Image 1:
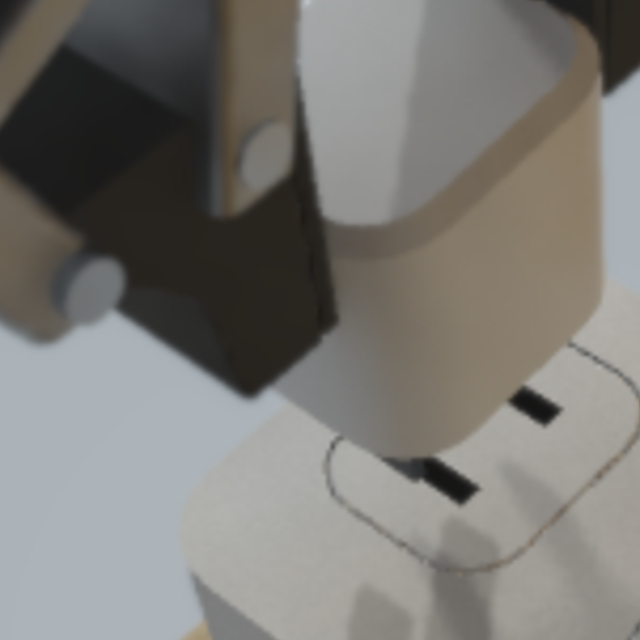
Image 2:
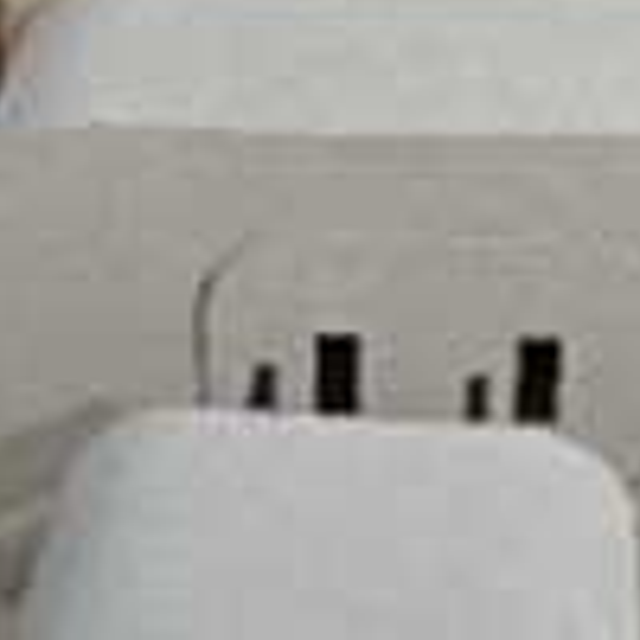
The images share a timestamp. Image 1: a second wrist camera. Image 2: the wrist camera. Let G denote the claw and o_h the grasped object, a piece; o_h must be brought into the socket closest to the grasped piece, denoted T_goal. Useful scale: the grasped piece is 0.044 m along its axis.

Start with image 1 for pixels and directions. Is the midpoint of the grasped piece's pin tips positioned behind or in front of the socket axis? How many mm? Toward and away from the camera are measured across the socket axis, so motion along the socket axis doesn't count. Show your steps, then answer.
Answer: Image 1: leading end at (440, 422), socket at (484, 438)
Image 2: leading end at (372, 404), socket at (437, 381)
Let g be the gap along the axis, d the offset away from image 1's camera, and s the offset to the right in image 1
s ≈ -4.2 mm
In image 1 it looks 1.9 mm out along the axis: 0.63 g + 0.78 d + 0.01 s = 1.9
In image 2 it looks 1.4 mm out along the axis: 0.62 g - 0.55 d + 0.57 s = 1.4
Solving: g = 4.9 mm, d = -1.4 mm
Answer: 1.4 mm in front
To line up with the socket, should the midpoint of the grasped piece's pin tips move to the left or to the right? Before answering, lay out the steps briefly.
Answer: Leading end at (440, 422), socket at (484, 438)
Gap along the axis ≈ 4.9 mm
Pushed straight in, it lands at (443, 454)
Its miss has a component of 41.9 px to the left
Scale that way ≈ 9.94 px/mm
Offset = 41.9 / 9.94 = 4.2 mm
Answer: Right
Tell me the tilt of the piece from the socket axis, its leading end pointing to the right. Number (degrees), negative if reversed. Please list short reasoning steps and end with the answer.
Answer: Leading end at (440, 422)
30 mm back along its center line: (406, 207)
If it were straight, that would be at (415, 195)
The difference has a component of 10.2 px to the left
At about 11.94 px/mm, that's 10.2 / 11.94 = 0.9 mm
Its back end leans asin(0.9 / 30) = 2° that way, so its leading end points to the right
Answer: 2
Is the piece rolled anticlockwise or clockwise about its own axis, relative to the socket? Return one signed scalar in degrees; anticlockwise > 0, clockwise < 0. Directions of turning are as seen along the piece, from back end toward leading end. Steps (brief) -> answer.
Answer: Across its leading end, its midline runs from (392, 469) to (487, 376)
Matched to the socket, that would run from (392, 470) to (487, 376)
So it's rolled about 0°
Answer: 0
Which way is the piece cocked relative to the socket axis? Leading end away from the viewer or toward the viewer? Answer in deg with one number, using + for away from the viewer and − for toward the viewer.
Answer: 2
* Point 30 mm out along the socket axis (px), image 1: (467, 220)
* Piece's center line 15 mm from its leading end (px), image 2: (350, 563)
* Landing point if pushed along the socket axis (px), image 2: (374, 358)
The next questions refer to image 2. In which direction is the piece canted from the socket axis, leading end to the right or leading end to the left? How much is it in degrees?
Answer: 3 degrees right
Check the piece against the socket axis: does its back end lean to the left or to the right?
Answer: Left
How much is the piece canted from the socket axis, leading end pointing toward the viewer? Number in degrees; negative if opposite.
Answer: 1
